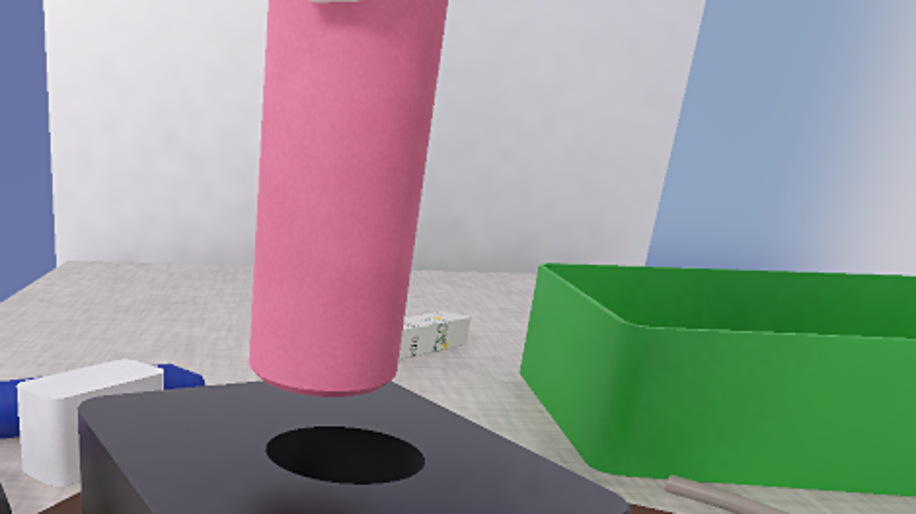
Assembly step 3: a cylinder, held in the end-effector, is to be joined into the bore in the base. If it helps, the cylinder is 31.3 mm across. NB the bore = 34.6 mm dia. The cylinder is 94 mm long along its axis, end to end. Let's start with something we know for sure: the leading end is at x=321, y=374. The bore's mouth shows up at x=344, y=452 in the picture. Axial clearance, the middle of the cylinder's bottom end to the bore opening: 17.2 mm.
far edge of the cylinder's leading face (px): x=323, y=354
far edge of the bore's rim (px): x=345, y=426
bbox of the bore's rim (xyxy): [265, 426, 425, 484]
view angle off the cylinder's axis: 70.9°
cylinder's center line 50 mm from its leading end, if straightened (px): x=341, y=119
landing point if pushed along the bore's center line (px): x=315, y=448
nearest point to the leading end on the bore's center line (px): x=351, y=377
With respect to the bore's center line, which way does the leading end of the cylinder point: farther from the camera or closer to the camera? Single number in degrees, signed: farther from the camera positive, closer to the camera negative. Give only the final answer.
3.2
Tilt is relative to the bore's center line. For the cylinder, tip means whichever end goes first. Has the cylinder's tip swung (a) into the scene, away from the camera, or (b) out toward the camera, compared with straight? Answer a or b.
a
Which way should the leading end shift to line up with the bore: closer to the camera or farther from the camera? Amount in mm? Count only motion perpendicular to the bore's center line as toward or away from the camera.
closer, 1.0 mm
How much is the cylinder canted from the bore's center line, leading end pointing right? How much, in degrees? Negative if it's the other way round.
-0.8
